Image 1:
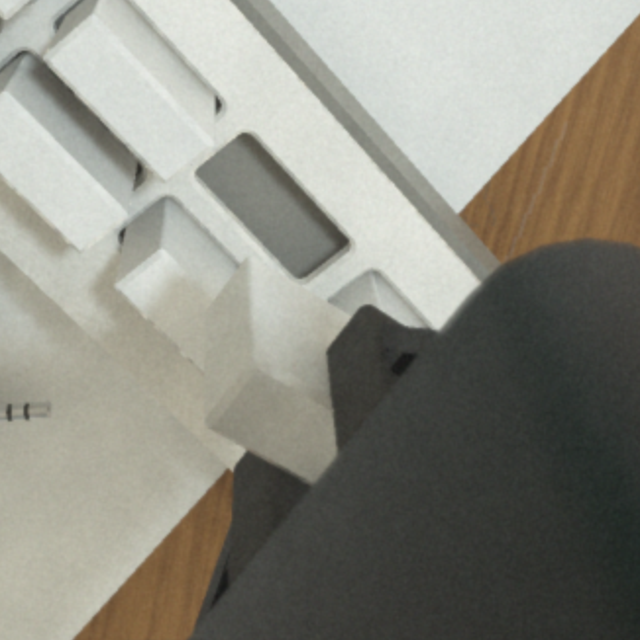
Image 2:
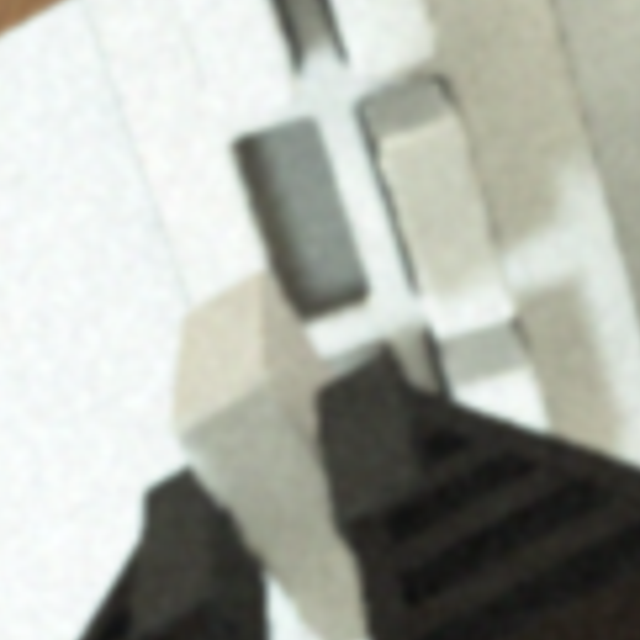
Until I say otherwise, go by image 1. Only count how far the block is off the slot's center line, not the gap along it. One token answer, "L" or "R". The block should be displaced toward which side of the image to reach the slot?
L
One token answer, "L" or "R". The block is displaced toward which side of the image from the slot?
R
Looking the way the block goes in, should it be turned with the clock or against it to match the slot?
With it
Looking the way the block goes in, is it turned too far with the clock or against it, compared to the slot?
Against it
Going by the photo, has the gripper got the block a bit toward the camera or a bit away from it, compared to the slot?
A bit toward the camera, 3 mm.
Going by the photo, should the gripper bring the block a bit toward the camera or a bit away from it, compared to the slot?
A bit away from the camera, 3 mm.
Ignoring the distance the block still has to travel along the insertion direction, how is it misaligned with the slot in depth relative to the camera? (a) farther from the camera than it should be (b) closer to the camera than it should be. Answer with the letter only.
b
